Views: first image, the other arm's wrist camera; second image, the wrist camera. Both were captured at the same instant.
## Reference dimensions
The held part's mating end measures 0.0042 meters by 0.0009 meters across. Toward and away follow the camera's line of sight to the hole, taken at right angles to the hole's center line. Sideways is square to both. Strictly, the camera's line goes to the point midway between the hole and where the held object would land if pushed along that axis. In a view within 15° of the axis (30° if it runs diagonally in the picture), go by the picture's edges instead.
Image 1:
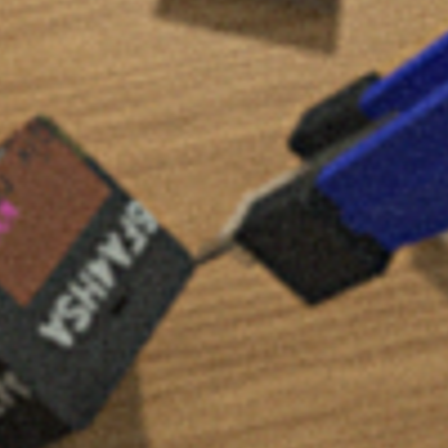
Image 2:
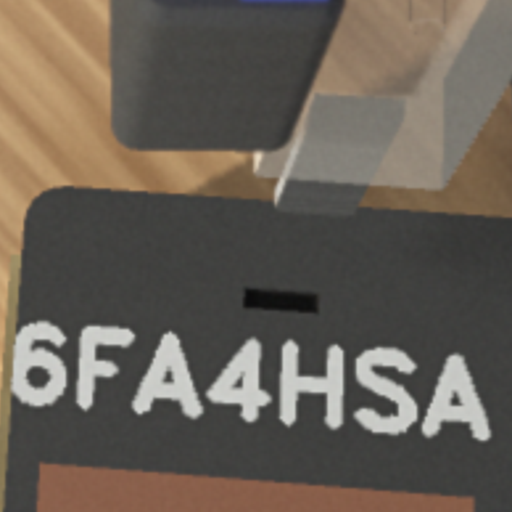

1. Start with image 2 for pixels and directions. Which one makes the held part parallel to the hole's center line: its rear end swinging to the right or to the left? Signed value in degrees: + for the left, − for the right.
0.6
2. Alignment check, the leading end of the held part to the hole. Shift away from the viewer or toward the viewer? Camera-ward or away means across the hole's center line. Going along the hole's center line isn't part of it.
away
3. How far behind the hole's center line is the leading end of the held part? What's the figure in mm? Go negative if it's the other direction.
-0.8
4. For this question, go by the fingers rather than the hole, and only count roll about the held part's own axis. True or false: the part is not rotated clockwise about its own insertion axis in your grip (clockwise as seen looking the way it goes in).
False
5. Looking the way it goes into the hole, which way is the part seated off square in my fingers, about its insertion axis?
Clockwise
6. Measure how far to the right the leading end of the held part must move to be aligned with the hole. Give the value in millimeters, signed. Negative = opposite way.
0.5
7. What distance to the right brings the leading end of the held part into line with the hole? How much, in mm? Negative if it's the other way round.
0.5
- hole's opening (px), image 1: [120, 306]
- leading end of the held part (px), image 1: [194, 259]
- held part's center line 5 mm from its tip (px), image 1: [215, 248]
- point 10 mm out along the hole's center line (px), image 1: [157, 286]
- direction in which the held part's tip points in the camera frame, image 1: [-0.42, 0.39, 0.82]
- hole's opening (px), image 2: [281, 300]
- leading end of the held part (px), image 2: [312, 207]
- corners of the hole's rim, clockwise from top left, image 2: [245, 288], [318, 293], [317, 311], [245, 306]
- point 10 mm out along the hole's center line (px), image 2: [303, 251]
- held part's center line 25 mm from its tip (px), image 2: [398, 22]
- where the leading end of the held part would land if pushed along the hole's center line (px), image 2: [268, 308]
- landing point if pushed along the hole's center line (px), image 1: [119, 300]
